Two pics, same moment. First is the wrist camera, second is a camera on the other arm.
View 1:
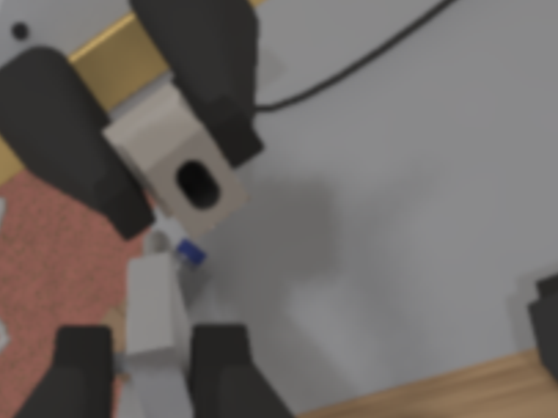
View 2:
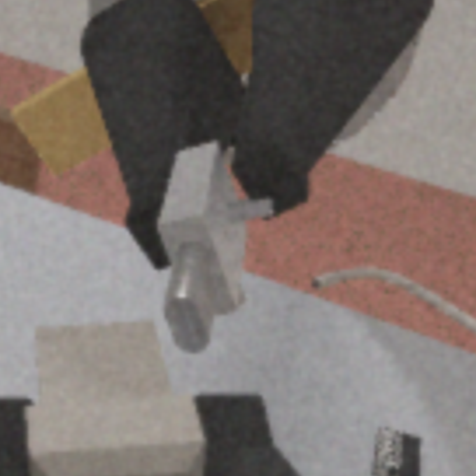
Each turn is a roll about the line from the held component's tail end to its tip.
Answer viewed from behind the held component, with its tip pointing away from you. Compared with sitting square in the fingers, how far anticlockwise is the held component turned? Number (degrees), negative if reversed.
12.8

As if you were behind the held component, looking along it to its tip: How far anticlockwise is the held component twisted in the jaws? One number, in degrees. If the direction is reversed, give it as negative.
12.8

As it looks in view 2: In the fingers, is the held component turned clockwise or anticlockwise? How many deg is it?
clockwise, 12.8°

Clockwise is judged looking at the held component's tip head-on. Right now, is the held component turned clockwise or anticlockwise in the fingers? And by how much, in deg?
clockwise, 12.8°
